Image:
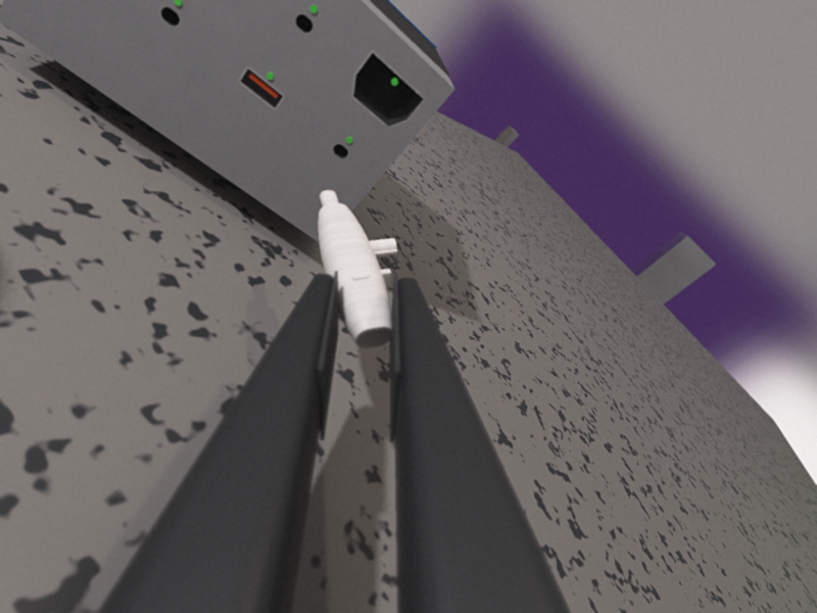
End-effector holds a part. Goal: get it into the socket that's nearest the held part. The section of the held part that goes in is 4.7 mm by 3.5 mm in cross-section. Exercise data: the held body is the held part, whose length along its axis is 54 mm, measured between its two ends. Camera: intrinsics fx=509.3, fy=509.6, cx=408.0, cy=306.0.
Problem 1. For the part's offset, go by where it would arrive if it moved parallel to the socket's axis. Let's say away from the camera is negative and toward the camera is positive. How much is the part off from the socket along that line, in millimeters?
-4.5 mm
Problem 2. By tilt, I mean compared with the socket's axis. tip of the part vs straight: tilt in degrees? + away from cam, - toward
-9°
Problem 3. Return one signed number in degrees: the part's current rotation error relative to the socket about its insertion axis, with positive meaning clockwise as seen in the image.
-36
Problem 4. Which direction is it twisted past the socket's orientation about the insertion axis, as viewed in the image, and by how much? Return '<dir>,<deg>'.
counterclockwise,36
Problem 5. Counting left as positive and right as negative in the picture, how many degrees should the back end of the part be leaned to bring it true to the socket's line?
19°
